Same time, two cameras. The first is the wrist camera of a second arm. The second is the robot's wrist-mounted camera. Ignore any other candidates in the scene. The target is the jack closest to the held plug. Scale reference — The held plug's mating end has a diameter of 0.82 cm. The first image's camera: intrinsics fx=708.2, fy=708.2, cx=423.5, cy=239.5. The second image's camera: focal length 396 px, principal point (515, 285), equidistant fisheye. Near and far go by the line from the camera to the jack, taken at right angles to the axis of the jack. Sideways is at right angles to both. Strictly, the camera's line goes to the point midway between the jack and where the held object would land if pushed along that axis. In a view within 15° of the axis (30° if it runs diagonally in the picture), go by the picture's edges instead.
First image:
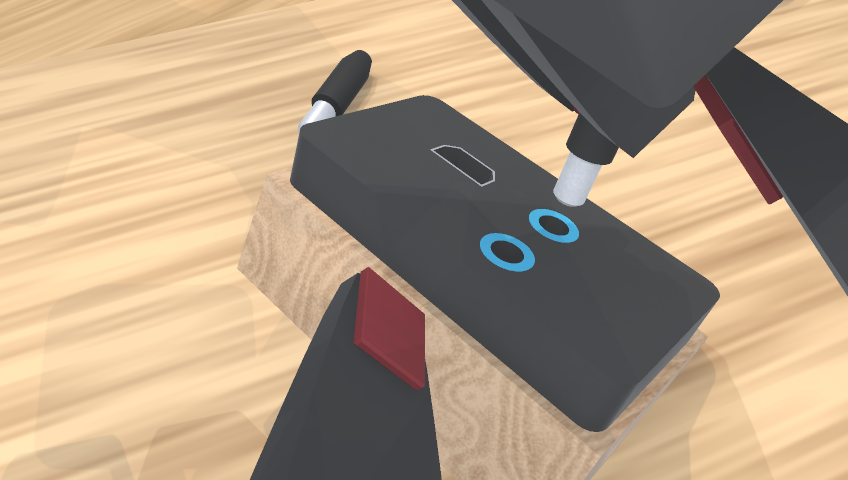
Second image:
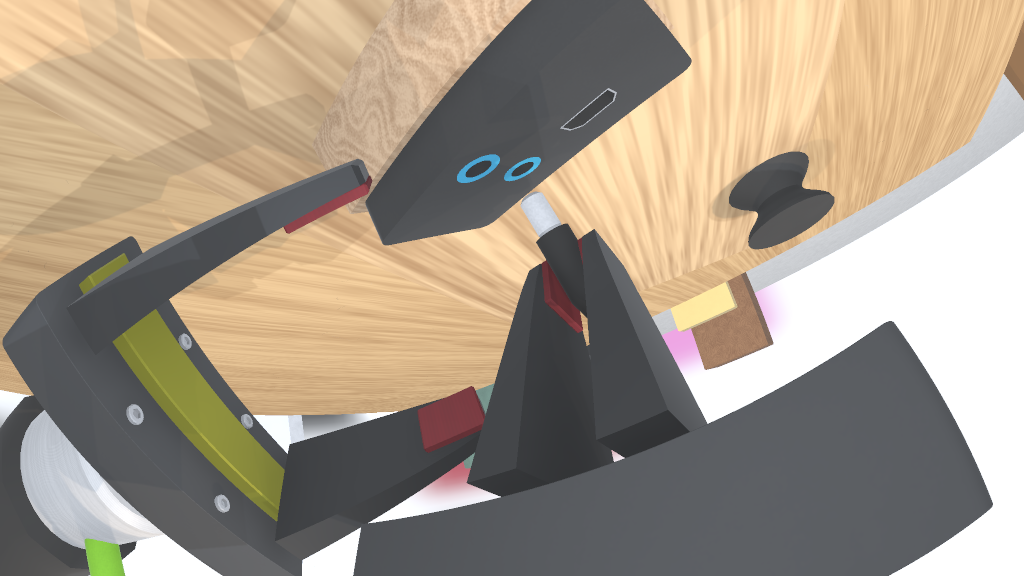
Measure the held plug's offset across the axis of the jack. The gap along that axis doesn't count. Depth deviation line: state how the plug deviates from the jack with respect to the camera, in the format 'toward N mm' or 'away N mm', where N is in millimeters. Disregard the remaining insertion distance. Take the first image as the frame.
toward 3.2 mm
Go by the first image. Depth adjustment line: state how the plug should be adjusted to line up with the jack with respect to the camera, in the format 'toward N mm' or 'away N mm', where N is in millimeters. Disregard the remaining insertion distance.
away 3.2 mm
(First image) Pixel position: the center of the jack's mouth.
(553, 225)
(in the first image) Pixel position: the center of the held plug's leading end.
(567, 199)
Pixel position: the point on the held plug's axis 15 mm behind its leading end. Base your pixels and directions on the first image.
(591, 147)
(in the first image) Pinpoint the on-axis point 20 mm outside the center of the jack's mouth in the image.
(585, 161)
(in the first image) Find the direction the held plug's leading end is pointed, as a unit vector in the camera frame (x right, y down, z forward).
[-0.26, 0.78, 0.56]
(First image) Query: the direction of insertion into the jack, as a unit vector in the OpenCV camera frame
[-0.28, 0.76, 0.58]
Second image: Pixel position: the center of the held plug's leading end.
(529, 196)
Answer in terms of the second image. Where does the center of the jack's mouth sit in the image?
(522, 169)
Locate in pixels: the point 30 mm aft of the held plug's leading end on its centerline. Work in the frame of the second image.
(578, 277)
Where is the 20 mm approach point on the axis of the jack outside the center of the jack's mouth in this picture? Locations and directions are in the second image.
(552, 220)
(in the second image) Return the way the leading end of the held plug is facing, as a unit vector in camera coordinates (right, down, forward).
[-0.49, -0.86, 0.12]
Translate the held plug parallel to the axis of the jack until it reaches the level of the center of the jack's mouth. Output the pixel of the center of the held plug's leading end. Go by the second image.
(514, 171)
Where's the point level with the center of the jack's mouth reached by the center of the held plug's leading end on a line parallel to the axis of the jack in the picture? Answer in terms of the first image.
(551, 231)
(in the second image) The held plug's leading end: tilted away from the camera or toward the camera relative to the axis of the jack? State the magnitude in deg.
Away, 0.5°
